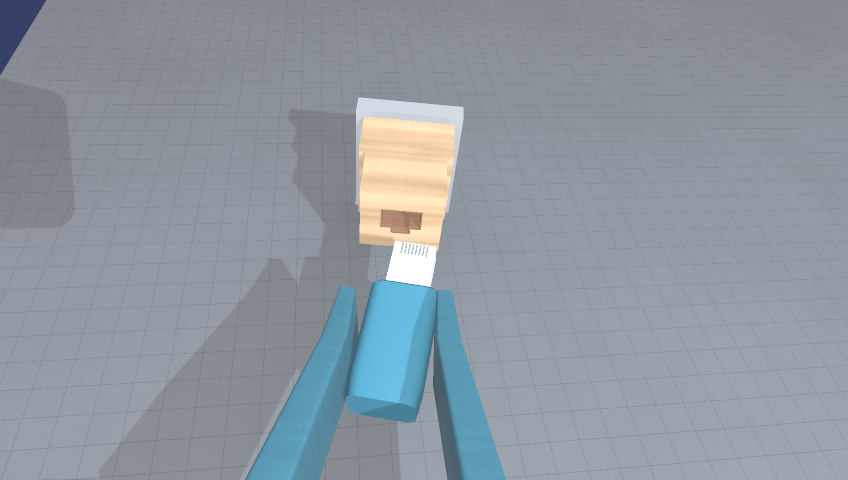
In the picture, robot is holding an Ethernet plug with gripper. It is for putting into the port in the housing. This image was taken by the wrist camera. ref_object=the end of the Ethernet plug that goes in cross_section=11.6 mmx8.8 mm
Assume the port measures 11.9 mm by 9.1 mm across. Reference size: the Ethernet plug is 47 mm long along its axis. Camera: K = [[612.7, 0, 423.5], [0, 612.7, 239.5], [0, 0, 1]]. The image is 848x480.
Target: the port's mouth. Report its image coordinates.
[401, 219]
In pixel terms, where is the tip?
[416, 249]
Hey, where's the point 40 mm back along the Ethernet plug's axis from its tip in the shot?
[387, 382]
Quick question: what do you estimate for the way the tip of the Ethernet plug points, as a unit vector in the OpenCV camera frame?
[0.17, -0.80, 0.57]
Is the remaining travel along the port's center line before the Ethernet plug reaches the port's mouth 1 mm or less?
No
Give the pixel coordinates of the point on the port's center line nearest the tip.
[397, 259]
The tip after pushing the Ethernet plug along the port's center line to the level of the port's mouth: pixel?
[418, 209]
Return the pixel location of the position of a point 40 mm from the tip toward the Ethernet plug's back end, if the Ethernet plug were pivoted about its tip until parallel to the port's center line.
[408, 375]
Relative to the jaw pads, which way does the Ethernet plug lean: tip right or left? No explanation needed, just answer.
Right
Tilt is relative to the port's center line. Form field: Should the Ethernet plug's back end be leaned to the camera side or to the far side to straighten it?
The back end should be leaned 8° to the camera side.
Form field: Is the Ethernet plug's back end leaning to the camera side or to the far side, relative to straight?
The back end leans 8° to the far side.
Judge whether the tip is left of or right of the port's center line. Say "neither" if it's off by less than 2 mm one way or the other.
Right
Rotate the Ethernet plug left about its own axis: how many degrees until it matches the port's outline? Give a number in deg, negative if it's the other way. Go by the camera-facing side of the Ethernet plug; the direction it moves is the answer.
-4
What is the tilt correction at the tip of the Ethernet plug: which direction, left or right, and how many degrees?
Left, 7°
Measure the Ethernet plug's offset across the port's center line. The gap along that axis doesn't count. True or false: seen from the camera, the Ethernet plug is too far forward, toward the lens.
True
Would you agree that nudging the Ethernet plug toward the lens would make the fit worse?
Yes
